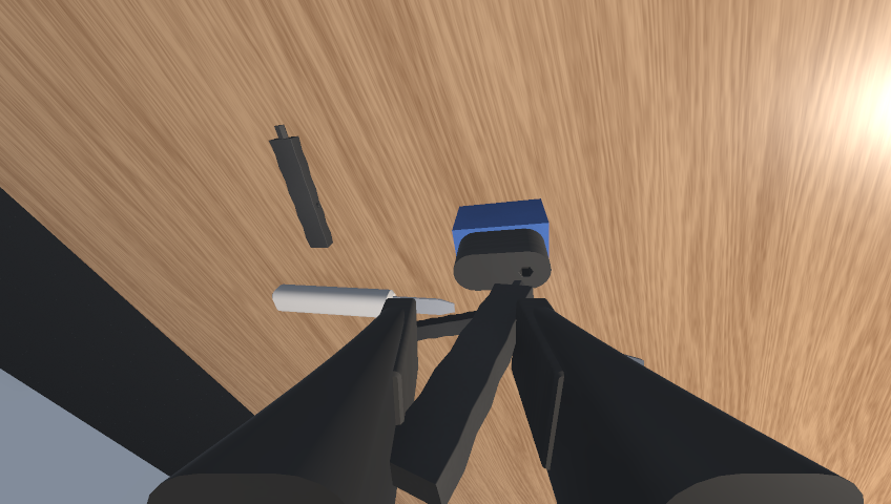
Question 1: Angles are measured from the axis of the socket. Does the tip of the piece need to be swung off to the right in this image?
No.

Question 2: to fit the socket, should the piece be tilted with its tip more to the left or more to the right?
left

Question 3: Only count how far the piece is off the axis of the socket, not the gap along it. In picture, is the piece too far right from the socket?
No

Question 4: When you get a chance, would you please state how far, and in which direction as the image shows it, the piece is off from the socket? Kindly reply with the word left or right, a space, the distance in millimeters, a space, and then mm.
left 2.7 mm

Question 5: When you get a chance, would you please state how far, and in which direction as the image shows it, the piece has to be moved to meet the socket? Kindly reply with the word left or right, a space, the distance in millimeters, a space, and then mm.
right 2.7 mm

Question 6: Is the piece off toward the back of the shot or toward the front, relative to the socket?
Toward the front

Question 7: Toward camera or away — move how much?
2.9 mm away from the camera.

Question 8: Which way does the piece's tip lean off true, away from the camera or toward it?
Away

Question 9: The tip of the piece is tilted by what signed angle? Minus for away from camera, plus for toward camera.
-10°
